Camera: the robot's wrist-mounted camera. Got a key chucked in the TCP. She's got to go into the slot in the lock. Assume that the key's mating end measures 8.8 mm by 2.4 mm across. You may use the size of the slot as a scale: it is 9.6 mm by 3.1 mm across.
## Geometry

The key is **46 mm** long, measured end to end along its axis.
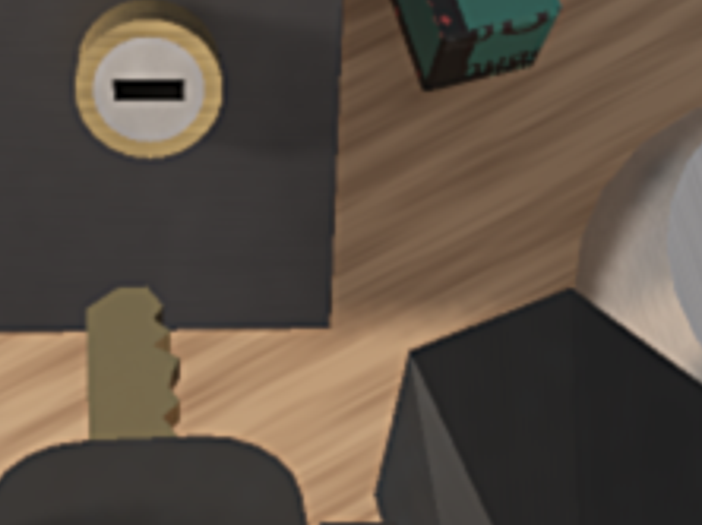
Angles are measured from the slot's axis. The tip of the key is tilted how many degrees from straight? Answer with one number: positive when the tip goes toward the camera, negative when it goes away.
+9°
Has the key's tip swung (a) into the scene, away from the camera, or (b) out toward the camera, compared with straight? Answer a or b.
b
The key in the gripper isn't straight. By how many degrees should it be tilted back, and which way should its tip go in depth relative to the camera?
9°, tip away from the camera
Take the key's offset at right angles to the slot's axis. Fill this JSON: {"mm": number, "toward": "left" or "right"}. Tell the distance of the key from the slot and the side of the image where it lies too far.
{"mm": 1, "toward": "left"}
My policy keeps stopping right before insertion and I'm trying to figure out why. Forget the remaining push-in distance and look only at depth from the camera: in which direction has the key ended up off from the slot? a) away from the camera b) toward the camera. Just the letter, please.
b
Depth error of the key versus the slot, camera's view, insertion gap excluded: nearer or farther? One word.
nearer
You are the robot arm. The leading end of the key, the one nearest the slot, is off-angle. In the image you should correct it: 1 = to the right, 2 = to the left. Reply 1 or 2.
1
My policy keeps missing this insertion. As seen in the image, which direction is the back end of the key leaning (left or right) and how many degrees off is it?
Right, 3 degrees
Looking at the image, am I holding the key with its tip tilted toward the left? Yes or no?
Yes
